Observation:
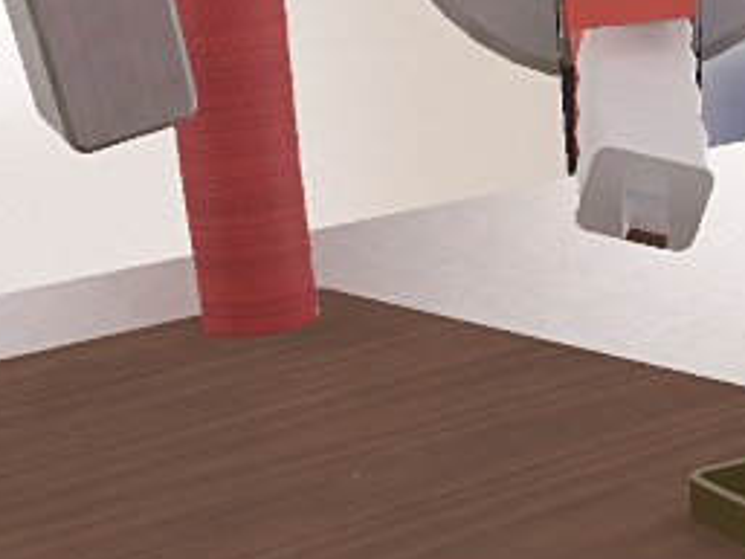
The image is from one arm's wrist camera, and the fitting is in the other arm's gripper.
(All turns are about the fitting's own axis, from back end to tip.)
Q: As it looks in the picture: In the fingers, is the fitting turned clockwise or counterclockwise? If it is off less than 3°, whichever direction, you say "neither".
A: clockwise
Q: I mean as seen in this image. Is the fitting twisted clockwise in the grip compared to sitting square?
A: yes
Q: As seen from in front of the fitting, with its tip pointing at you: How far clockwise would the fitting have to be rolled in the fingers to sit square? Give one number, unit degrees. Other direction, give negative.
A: -19
